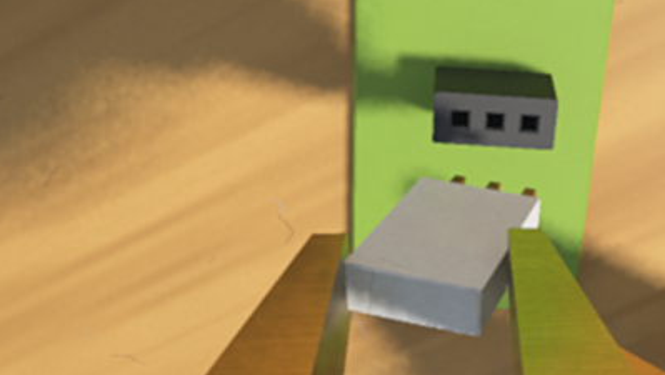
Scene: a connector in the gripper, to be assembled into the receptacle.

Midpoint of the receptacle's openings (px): x=494, y=121
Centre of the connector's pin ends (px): x=495, y=186
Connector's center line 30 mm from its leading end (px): x=421, y=286
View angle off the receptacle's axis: 22 degrees
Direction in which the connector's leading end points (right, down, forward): [0.26, -0.46, 0.85]
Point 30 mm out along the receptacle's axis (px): x=502, y=213
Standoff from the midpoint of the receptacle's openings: 12.4 mm
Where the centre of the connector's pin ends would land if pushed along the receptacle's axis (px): x=492, y=151
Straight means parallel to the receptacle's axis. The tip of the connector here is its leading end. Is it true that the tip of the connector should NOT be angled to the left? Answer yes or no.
no
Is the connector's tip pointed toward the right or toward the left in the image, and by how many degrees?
Toward the right, 18°
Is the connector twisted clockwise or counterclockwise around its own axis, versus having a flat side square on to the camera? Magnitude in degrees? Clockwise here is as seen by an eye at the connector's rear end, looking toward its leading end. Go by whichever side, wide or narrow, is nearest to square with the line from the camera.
Counterclockwise, 30 degrees
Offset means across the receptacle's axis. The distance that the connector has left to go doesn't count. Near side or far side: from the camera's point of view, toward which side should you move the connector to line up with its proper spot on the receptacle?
Near side
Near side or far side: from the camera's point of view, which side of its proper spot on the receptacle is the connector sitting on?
Far side
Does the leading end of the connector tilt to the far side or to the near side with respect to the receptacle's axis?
Far side
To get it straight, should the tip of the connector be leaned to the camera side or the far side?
Lean it 3° to the camera side.
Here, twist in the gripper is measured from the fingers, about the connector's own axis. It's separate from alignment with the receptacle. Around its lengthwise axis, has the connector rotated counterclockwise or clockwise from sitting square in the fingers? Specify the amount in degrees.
Clockwise, 5 degrees
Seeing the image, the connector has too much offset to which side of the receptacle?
The left
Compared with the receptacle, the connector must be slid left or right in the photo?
Right
